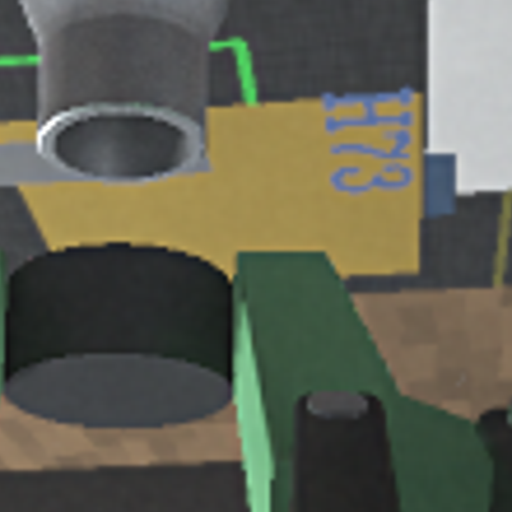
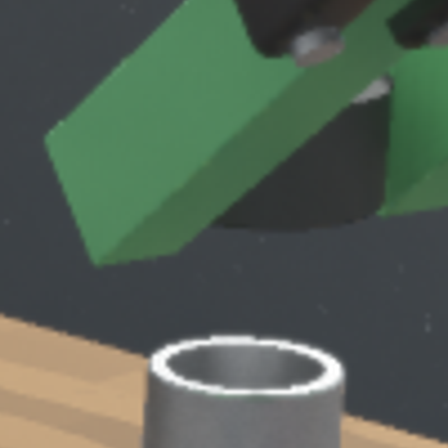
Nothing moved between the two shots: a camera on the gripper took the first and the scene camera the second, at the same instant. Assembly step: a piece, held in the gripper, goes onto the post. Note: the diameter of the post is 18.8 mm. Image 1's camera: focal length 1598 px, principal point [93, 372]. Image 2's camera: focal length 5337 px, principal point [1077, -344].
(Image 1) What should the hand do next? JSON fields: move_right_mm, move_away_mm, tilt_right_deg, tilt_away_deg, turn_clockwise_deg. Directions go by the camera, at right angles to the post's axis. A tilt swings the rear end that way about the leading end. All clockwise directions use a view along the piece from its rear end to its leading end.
{"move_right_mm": 0.0, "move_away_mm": -0.2, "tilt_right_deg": 0, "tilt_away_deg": 0, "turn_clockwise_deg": 0}
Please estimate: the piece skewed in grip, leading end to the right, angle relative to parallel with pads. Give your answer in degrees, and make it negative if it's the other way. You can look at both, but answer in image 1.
0.0
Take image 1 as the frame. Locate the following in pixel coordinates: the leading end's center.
[119, 288]
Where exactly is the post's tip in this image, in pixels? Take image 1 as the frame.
[122, 147]
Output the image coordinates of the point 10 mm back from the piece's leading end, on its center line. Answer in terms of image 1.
[118, 376]
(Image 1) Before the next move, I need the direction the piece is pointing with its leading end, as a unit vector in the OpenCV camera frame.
[0.02, -0.94, 0.34]
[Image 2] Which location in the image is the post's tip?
[246, 366]
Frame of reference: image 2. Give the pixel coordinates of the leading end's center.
[257, 196]
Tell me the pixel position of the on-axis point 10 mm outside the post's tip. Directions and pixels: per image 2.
[253, 265]
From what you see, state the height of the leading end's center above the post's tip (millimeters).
17 mm
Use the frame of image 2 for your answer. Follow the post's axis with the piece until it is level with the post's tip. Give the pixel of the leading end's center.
[245, 366]
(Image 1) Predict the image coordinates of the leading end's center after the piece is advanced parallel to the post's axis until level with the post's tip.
[122, 148]
